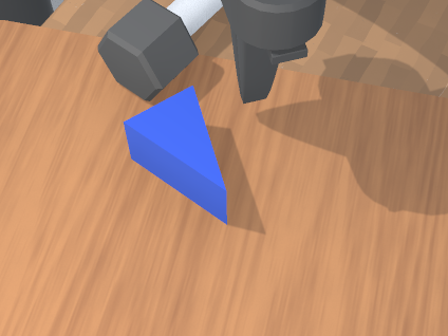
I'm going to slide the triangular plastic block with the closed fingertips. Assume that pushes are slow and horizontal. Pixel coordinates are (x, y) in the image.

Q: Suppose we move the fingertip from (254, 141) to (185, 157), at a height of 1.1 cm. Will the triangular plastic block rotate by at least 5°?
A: No.

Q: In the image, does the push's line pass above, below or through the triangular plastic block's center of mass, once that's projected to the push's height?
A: Through it

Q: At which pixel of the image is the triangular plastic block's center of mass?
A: (182, 150)

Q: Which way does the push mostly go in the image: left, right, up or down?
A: left
